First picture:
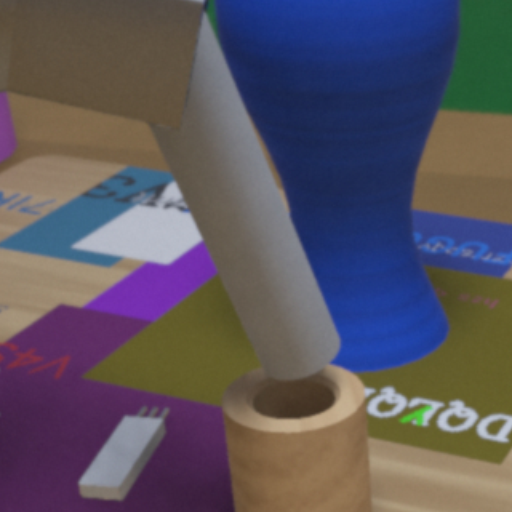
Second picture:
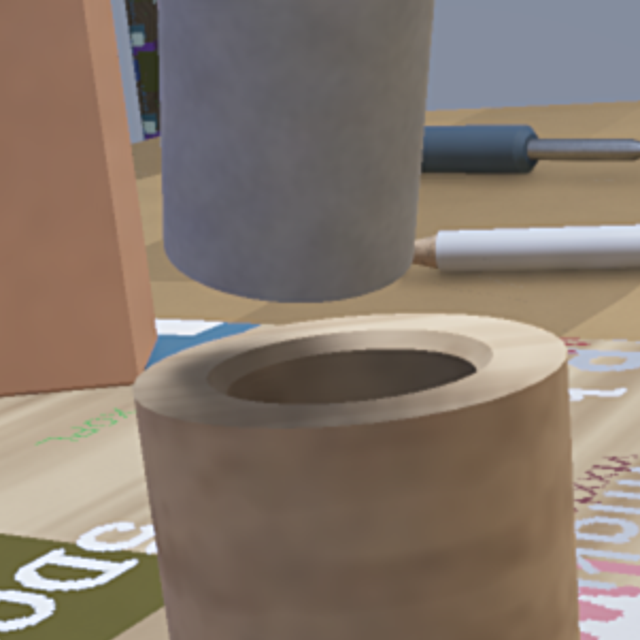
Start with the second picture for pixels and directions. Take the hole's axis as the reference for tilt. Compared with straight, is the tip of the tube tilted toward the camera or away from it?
The tip is tilted 16° away from the camera.
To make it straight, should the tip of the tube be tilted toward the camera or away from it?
The tip should be tilted 16° toward the camera.
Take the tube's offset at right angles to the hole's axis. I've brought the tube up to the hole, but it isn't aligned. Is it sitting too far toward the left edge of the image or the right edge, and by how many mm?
The left edge, 2.9 mm
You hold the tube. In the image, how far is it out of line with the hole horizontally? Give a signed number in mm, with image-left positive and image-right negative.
+2.9 mm
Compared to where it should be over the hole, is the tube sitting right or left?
left
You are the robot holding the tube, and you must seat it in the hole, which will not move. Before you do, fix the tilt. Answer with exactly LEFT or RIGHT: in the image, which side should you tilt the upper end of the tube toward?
LEFT
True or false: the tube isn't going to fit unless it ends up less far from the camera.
True
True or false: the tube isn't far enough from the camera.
False
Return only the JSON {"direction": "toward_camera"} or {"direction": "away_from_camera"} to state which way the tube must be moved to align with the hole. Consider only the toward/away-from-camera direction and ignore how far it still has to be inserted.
{"direction": "toward_camera"}
